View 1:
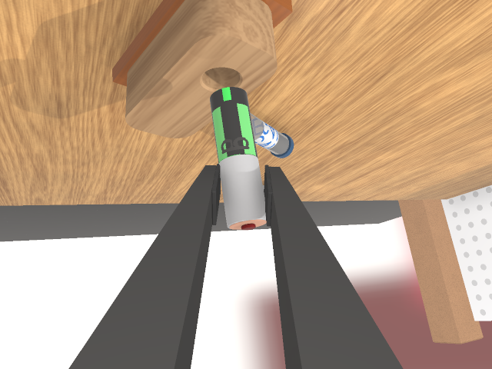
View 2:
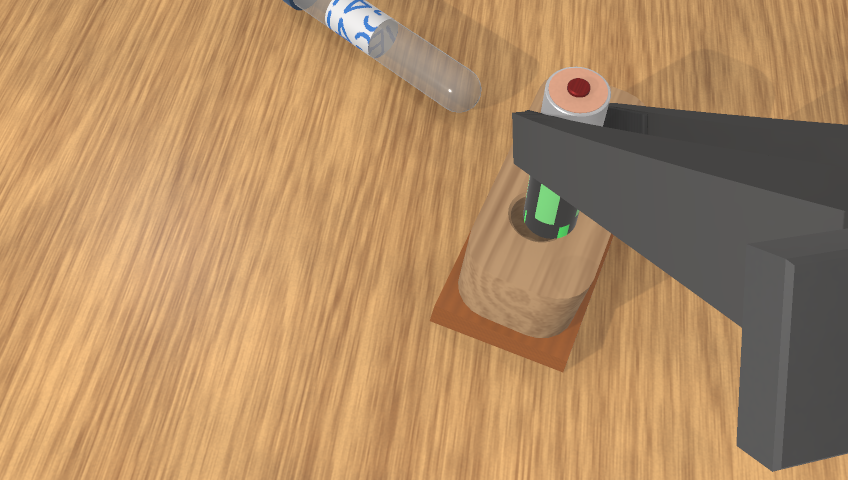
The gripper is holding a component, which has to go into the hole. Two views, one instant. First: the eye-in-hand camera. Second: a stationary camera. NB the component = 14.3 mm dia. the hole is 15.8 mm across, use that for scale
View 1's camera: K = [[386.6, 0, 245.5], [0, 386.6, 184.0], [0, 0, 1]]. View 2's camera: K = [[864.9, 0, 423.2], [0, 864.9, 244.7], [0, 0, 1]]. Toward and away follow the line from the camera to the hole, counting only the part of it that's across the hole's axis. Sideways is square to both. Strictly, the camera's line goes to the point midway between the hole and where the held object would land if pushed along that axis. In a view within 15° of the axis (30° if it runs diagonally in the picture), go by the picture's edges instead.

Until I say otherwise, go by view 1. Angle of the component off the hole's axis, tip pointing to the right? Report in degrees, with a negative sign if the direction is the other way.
-5
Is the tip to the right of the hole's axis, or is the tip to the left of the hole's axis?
right
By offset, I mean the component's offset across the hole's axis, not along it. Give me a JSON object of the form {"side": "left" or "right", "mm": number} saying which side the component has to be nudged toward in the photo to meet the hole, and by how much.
{"side": "left", "mm": 2.4}
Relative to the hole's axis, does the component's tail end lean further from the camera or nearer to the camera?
further
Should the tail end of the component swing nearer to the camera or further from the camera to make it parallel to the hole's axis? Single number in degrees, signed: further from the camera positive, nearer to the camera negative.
-2
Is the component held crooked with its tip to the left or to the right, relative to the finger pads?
left
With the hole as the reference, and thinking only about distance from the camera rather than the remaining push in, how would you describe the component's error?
Closer to the camera than the target
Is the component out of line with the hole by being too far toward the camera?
Yes
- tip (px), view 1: [228, 96]
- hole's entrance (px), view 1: [221, 80]
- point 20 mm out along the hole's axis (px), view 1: [223, 123]
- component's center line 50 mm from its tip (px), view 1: [248, 225]
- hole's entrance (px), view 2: [538, 216]
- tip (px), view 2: [549, 216]
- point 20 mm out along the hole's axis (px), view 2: [553, 174]
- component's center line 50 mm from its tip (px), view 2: [578, 89]
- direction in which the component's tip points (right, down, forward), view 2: [0.00, 0.52, 0.85]
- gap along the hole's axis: 13.1 mm
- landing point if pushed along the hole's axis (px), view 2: [540, 242]
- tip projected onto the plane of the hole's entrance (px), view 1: [226, 67]
